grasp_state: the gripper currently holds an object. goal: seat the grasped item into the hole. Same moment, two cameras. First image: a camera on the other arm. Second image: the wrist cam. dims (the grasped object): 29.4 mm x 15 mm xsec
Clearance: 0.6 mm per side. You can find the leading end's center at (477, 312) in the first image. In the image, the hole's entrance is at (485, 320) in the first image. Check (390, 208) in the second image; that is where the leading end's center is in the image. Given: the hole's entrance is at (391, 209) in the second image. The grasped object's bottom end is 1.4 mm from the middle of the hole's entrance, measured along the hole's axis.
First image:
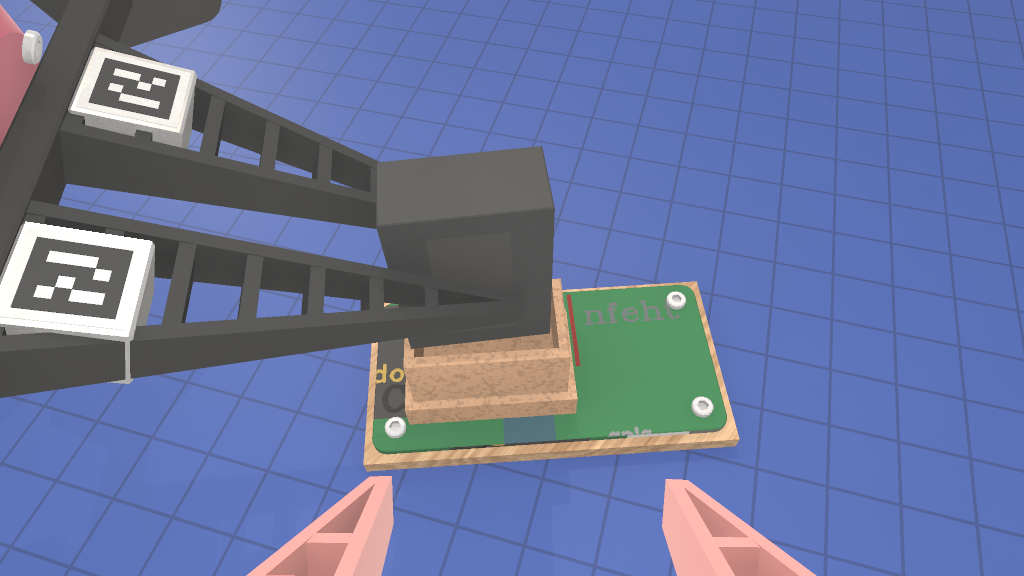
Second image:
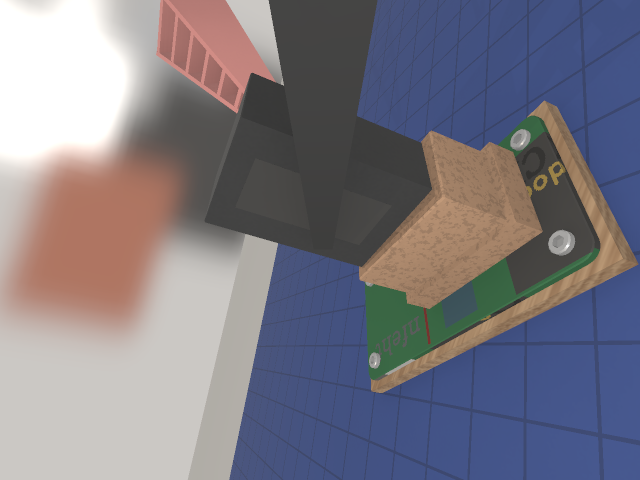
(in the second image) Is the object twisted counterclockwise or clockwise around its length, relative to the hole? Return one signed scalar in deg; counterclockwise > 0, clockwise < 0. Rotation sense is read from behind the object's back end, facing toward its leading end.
3.1
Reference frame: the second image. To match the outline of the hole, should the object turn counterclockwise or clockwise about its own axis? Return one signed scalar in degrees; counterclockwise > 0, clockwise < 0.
-3.1
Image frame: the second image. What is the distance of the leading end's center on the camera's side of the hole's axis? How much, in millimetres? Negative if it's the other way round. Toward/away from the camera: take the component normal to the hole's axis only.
2.0
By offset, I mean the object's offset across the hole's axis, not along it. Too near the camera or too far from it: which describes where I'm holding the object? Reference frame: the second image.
Too near the camera.
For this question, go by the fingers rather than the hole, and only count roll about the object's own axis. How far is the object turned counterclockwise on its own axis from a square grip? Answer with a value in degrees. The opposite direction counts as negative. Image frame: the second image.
0.0
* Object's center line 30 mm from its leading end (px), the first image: (467, 221)
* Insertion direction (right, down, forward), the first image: [0.03, 0.59, 0.81]
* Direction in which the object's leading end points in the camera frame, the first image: [0.02, 0.58, 0.82]
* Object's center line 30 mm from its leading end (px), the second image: (270, 167)
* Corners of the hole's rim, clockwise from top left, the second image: (425, 143), (435, 195), (362, 268), (360, 220)
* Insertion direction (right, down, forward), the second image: [0.91, 0.26, 0.32]
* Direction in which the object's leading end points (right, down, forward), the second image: [0.91, 0.27, 0.31]
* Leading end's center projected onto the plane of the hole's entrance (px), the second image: (395, 210)
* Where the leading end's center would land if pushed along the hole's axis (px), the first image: (478, 315)
